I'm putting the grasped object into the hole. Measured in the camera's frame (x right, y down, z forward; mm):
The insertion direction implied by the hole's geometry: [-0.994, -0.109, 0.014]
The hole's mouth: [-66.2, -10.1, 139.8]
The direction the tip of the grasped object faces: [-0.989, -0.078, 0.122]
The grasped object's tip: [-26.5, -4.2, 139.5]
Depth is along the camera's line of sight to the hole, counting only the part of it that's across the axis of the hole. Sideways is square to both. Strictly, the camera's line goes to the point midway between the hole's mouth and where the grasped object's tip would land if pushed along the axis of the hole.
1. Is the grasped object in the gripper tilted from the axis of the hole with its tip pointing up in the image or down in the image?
down
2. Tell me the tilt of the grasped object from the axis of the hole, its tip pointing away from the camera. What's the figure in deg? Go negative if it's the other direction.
6
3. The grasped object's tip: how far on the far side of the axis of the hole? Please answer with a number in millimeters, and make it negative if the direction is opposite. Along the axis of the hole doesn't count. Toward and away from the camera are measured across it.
0.3
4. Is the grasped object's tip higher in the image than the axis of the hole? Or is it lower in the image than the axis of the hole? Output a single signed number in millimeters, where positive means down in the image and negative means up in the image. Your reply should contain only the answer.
1.6
